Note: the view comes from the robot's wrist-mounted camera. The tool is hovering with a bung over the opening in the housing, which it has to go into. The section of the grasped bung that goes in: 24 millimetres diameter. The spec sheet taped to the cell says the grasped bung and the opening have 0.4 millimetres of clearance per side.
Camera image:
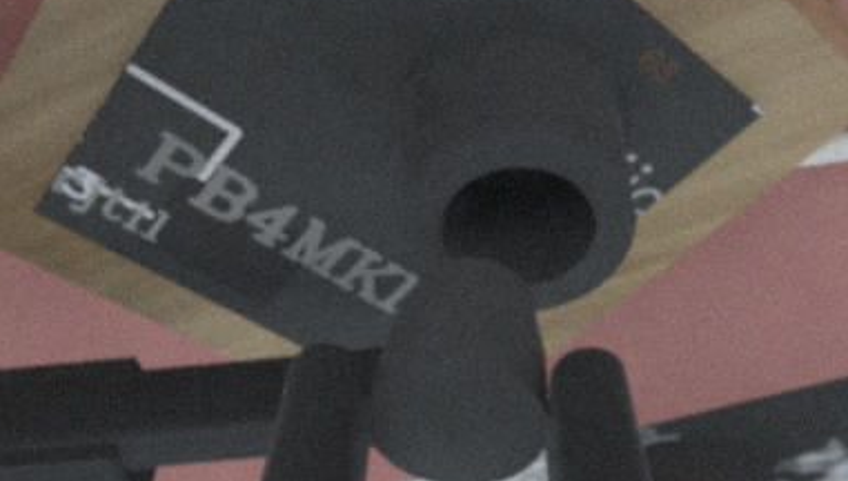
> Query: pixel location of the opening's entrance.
(518, 230)

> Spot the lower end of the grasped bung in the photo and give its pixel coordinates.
(472, 306)

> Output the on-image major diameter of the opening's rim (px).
156 px

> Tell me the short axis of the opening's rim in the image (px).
119 px

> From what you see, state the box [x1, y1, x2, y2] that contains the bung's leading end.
[411, 257, 532, 351]

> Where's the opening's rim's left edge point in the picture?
(440, 232)

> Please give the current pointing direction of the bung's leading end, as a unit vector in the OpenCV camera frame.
[0.08, -0.68, 0.73]

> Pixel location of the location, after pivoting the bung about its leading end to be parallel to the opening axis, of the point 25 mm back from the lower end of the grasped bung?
(471, 434)

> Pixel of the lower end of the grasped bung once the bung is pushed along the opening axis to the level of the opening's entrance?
(472, 256)

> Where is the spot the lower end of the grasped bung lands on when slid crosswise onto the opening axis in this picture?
(520, 280)

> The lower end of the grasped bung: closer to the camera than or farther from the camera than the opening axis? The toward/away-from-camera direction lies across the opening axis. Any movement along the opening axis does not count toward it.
Farther

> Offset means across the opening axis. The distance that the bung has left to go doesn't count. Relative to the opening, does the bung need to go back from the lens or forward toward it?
Forward toward the lens, 5.4 mm.

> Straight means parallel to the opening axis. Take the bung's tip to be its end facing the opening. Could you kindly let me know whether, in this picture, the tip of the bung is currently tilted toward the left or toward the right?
The tip is tilted toward the right.

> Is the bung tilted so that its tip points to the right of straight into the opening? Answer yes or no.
yes

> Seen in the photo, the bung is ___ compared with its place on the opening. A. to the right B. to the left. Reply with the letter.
B

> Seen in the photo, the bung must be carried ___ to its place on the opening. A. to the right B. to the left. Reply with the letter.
A

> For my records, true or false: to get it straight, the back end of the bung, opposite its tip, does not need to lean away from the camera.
False

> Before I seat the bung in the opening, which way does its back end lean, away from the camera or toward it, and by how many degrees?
Toward the camera, by 6 degrees.
